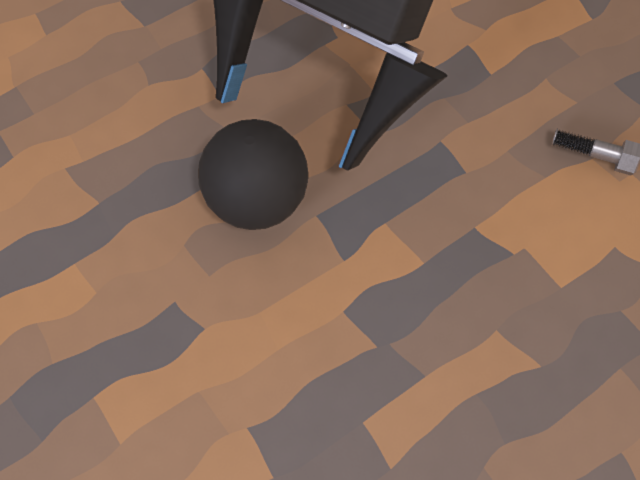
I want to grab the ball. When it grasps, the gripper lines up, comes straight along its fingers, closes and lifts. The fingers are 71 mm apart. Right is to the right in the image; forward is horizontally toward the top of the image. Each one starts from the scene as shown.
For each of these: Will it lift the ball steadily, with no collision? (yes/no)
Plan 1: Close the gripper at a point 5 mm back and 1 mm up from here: no
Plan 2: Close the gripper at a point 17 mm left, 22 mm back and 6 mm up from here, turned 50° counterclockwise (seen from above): yes
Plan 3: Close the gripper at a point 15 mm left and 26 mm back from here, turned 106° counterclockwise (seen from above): yes
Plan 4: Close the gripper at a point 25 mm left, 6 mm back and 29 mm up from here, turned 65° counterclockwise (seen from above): no
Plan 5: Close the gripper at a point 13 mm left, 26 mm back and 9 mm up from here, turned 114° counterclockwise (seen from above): yes
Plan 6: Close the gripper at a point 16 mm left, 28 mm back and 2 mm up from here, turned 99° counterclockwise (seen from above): yes
